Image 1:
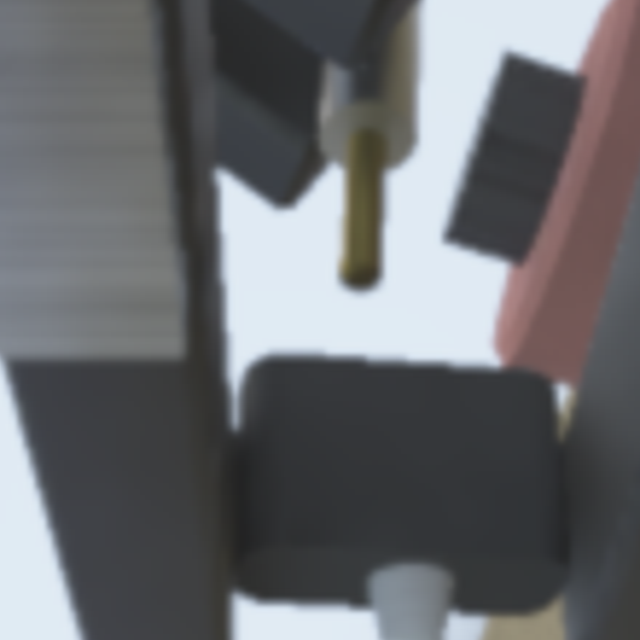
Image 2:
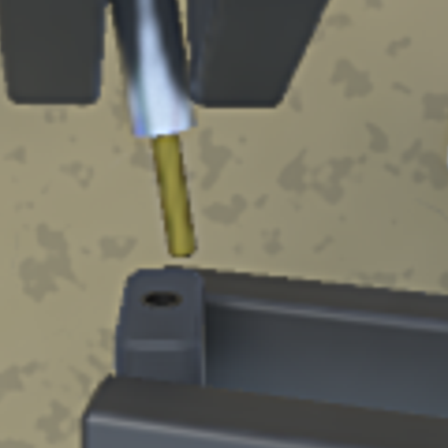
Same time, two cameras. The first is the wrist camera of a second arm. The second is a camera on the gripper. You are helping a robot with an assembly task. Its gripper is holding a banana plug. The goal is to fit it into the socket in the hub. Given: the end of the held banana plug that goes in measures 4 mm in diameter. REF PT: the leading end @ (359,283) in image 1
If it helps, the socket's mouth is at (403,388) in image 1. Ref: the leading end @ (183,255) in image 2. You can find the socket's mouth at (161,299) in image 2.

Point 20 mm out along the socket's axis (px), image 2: (158,165)
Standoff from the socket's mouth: 8.4 mm
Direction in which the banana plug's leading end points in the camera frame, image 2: [0.16, 0.98, 0.11]

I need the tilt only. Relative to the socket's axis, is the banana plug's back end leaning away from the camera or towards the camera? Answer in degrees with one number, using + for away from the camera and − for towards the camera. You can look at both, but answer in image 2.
6

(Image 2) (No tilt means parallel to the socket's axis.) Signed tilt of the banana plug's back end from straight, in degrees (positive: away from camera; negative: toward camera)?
+6°
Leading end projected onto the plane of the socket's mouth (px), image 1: (361,365)
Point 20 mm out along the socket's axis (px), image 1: (396,202)

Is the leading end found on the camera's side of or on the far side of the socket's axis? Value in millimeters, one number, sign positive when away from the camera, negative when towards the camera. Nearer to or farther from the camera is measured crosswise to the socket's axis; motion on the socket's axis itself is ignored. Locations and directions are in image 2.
-4.5

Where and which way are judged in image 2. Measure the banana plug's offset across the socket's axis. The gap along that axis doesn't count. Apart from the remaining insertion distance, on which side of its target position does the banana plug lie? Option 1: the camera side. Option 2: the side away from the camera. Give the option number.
1
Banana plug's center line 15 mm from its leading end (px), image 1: (366,162)

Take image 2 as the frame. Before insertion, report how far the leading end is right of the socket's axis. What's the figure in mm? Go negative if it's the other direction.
3.2

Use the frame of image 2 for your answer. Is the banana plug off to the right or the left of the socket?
It's off to the right.

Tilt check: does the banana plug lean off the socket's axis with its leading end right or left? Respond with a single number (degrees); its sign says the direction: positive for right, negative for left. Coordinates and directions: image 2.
7

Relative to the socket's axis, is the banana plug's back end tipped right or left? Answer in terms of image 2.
Left
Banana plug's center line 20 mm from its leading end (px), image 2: (161,114)
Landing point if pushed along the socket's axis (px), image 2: (184,311)

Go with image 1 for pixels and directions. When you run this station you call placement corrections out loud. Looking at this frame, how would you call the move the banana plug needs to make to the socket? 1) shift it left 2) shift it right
2
